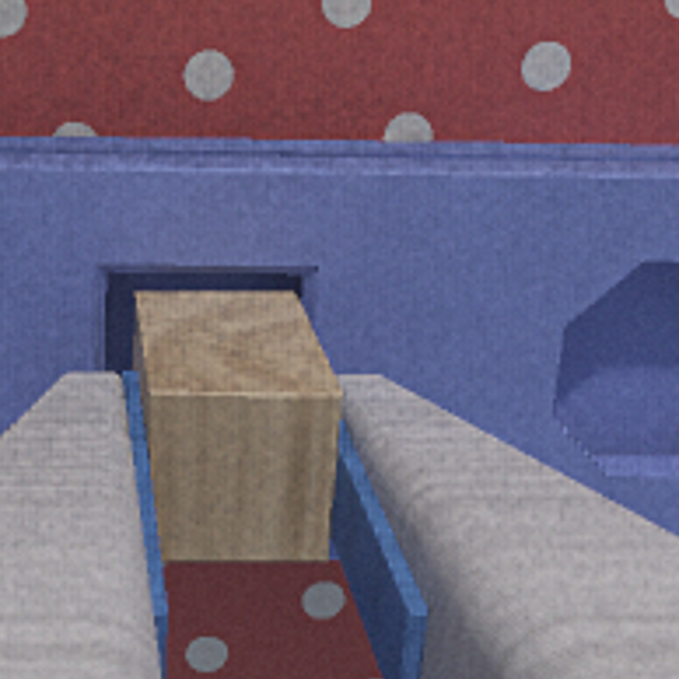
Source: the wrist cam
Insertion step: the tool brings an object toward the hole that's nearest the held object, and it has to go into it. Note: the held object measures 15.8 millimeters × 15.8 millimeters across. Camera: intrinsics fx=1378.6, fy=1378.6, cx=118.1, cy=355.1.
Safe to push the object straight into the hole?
Yes. It's lined up and straight, so guide it straight in.
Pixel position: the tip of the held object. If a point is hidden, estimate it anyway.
[211, 366]
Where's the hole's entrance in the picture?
[201, 369]
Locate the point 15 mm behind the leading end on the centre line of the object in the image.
[227, 428]
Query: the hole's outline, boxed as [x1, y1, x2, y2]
[103, 275, 305, 457]
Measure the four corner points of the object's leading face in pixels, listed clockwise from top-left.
[134, 290], [295, 292], [284, 438], [130, 437]
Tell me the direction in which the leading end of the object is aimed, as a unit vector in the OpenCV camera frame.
[-0.03, -0.37, 0.93]
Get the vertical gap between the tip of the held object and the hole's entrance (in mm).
1.2
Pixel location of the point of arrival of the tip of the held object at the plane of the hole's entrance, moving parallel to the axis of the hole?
[210, 361]
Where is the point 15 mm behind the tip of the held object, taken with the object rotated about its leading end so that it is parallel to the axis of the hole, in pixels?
[227, 428]
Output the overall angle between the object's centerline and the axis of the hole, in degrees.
0
